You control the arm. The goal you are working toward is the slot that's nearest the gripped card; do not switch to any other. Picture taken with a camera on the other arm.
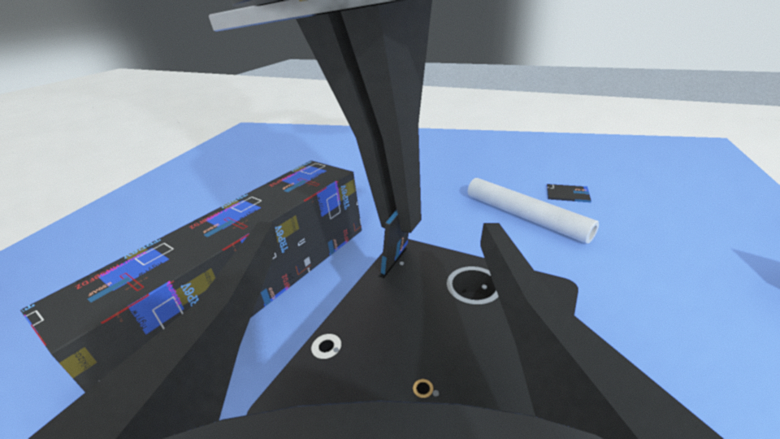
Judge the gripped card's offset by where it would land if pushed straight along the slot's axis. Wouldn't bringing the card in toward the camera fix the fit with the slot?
Yes
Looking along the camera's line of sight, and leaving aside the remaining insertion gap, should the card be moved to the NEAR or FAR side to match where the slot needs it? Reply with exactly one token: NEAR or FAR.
NEAR
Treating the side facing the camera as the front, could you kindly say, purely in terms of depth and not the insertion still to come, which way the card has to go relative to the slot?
Toward the front
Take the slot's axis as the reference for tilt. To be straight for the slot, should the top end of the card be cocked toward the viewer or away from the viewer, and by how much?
Away from the viewer, 9.2°
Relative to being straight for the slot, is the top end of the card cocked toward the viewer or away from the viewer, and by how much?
Toward the viewer, 9.2°
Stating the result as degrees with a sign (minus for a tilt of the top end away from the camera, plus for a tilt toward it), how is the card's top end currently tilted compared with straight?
+9.2°
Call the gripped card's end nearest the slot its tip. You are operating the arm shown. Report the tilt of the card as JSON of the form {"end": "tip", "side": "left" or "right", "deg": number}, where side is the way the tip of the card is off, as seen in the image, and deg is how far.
{"end": "tip", "side": "left", "deg": 8.2}
